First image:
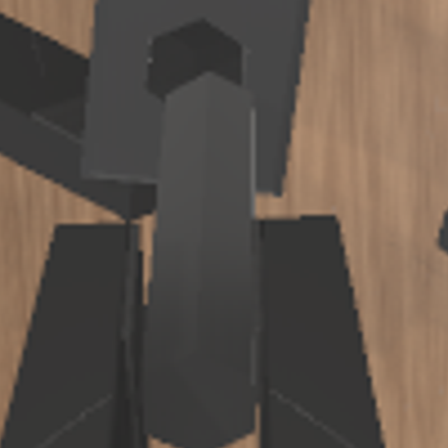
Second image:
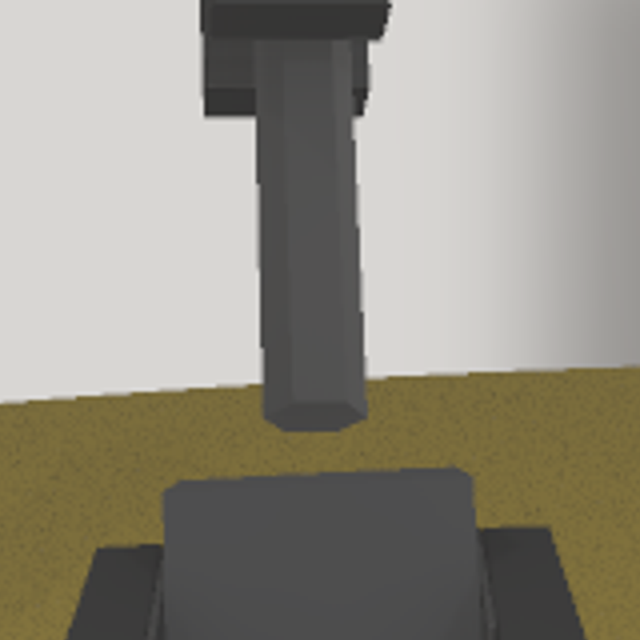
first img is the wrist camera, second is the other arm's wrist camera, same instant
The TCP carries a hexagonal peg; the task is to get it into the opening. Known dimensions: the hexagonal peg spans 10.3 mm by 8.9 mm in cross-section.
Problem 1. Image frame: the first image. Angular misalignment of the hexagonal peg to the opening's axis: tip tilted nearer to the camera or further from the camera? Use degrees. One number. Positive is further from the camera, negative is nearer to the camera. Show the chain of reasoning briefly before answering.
If it were straight, the hexagonal peg would be seen about 26° from end-on
It's seen about 26° from end-on
Its back end leans 26 - 26 = 0°
=> 0

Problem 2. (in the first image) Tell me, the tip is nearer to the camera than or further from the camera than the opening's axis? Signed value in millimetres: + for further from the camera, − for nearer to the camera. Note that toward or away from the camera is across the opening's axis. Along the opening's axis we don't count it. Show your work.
The first image: tip at [210, 116], opening at [196, 69]
The second image: tip at [315, 418], opening at [308, 504]
Let g be the gap along the axis, d the offset away from the first image's camera, and s the offset to the right in the first image
s ≈ 1.8 mm
In the first image it looks 4.8 mm out along the axis: 0.41 g + 0.91 d - 0.01 s = 4.8
In the second image it looks 8.5 mm out along the axis: 0.96 g - 0.28 s = 8.5
Solving: g = 9.4 mm, d = 1.1 mm
=> 1.1
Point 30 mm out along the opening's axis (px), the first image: [188, 202]
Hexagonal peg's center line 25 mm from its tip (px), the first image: [205, 235]
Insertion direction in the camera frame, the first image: [-0.02, -0.57, 0.82]
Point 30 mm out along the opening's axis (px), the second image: [298, 221]
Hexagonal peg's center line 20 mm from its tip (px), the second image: [308, 234]
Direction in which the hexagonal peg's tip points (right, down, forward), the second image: [0.05, 0.99, -0.15]
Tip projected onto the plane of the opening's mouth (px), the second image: [319, 509]
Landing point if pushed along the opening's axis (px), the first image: [212, 78]

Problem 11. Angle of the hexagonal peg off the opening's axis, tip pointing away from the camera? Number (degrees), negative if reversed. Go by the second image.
0
